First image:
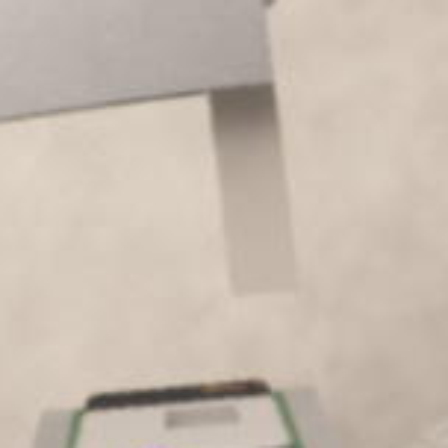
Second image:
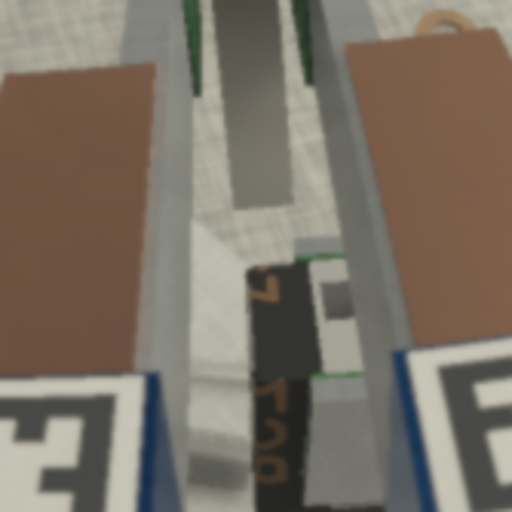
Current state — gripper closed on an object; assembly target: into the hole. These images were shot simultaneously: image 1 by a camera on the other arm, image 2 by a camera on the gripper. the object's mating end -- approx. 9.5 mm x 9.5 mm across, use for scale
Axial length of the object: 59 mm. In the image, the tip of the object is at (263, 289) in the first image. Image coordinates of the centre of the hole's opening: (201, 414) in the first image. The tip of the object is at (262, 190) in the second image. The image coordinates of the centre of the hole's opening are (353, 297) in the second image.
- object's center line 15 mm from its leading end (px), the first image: (252, 188)
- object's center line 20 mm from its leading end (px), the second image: (252, 82)
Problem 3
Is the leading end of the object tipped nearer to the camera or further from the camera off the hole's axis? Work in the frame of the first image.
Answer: nearer
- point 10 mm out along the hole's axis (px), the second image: (354, 247)
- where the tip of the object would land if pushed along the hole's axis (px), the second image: (264, 261)
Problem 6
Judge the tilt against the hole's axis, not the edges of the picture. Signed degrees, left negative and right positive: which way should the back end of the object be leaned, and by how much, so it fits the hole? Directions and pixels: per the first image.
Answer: +2°
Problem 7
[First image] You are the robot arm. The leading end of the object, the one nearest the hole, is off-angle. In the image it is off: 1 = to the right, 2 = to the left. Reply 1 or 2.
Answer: 1
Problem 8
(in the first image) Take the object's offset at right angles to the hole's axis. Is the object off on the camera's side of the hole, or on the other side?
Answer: the other side
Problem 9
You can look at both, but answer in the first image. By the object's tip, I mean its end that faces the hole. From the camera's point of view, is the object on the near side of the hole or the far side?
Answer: The far side.
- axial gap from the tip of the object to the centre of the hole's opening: 14.4 mm
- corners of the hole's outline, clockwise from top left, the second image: (319, 281), (379, 276), (388, 314), (324, 319)
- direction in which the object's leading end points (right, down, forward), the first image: [0.14, 0.96, 0.23]
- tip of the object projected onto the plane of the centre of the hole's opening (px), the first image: (270, 382)
